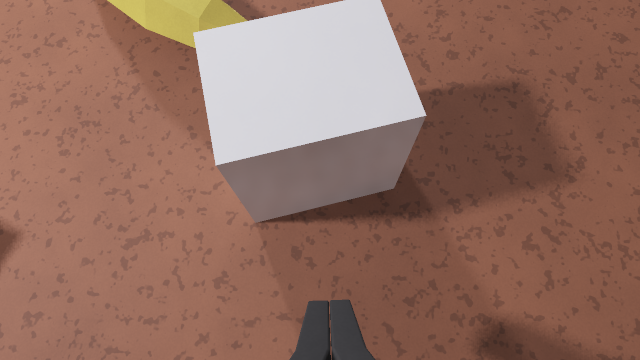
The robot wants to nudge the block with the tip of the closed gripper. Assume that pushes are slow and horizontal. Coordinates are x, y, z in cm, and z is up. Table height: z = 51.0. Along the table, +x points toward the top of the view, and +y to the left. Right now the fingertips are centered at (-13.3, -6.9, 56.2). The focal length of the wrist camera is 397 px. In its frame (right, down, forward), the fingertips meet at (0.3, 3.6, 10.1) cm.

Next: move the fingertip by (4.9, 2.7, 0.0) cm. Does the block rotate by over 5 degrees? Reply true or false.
true

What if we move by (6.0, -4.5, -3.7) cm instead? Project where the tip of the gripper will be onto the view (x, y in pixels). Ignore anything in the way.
(443, 161)

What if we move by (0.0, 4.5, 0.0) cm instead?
(154, 323)

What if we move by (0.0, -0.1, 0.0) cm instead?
(334, 321)

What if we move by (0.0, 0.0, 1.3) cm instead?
(329, 320)
